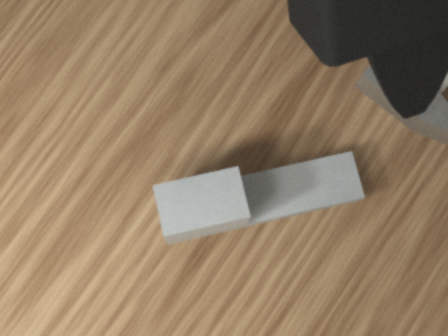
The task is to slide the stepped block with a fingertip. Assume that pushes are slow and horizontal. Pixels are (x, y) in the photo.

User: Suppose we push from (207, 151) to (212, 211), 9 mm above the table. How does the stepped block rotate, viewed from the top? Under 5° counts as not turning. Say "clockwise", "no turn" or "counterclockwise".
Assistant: counterclockwise
